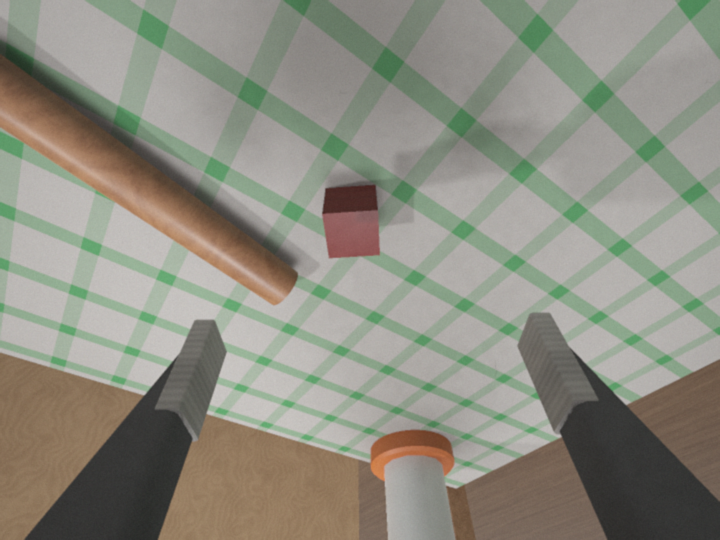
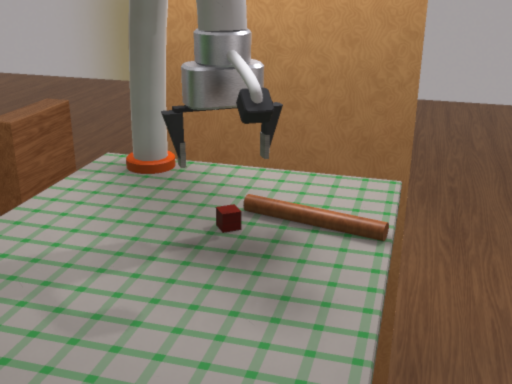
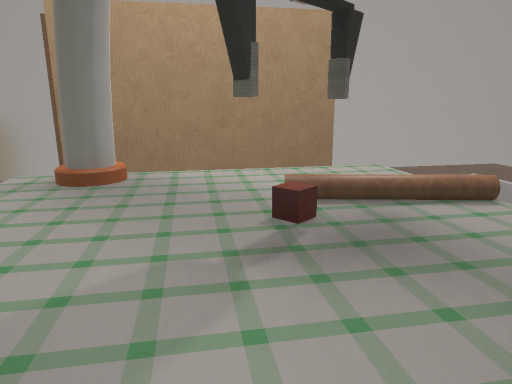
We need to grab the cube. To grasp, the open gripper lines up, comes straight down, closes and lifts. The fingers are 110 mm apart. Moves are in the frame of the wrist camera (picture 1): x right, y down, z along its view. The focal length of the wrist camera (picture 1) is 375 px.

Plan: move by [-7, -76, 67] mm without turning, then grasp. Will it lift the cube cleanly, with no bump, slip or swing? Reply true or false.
false
